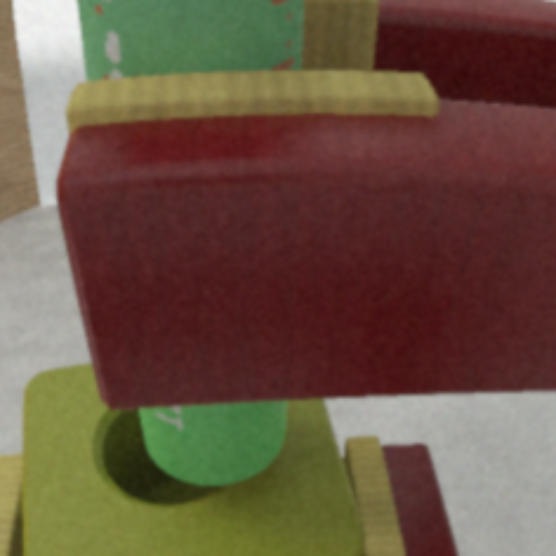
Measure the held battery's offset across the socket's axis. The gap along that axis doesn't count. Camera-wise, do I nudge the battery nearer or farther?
farther
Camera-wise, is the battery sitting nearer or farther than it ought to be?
nearer
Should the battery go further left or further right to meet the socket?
left
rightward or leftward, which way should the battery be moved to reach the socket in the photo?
leftward
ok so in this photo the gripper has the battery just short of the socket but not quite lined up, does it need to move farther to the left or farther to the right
farther to the left
